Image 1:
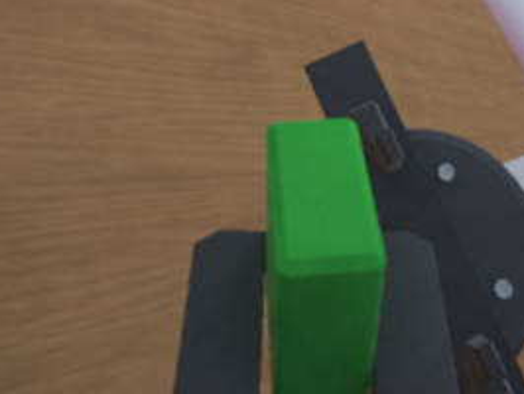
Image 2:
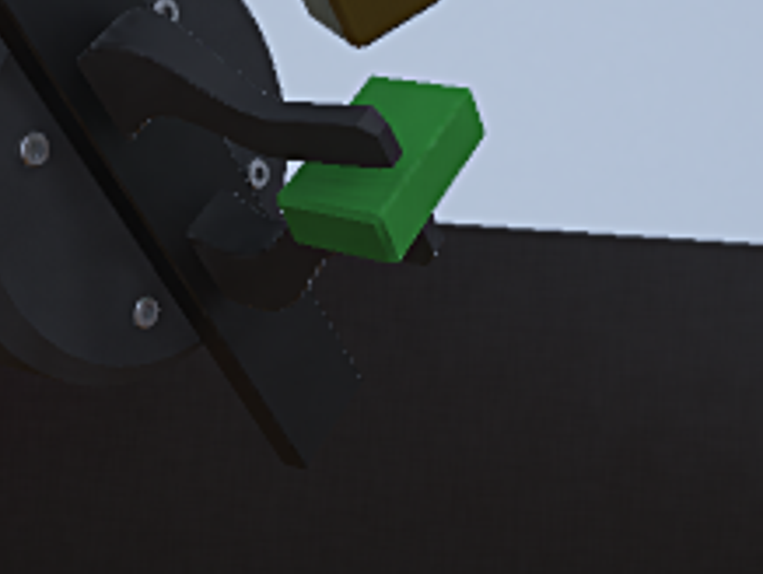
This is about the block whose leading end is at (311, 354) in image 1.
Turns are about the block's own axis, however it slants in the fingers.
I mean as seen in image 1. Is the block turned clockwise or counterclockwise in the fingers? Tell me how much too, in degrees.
counterclockwise, 5°
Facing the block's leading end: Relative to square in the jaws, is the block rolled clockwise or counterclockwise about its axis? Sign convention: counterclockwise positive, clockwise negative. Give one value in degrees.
-5
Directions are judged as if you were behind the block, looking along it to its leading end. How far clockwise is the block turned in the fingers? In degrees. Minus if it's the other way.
-5
